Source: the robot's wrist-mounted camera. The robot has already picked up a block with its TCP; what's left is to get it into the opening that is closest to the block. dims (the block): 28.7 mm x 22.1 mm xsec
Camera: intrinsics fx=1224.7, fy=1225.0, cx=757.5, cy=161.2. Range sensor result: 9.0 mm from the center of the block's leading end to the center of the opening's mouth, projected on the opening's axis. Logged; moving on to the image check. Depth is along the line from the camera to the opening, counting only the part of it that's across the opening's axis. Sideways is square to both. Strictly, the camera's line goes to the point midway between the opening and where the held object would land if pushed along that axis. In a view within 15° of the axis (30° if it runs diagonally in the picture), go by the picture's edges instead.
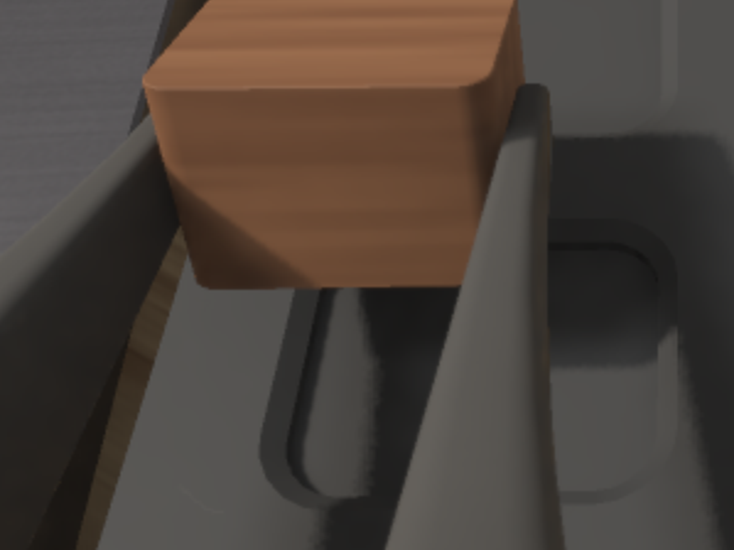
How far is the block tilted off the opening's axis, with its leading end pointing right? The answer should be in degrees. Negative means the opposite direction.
-7
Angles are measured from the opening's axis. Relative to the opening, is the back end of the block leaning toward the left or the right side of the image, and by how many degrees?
Toward the right side, 7 degrees
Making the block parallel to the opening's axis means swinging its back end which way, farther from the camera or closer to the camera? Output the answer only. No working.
closer
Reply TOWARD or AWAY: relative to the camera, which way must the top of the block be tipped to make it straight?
TOWARD
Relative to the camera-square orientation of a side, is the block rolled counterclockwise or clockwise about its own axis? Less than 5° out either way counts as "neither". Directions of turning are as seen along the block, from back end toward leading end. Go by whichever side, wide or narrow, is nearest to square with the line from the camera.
clockwise
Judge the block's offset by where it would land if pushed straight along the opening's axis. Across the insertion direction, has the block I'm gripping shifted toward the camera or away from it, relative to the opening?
It has shifted away from the camera.
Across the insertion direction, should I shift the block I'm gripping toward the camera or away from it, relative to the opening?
I should shift it toward the camera.
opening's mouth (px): (479, 351)
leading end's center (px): (376, 221)
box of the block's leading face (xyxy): [186, 162, 536, 291]
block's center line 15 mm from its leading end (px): (352, 83)
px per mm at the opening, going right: 10.5
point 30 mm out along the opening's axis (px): (426, 158)
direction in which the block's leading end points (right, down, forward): [-0.01, 0.86, 0.50]
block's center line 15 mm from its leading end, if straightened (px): (340, 120)
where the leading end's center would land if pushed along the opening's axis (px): (394, 273)
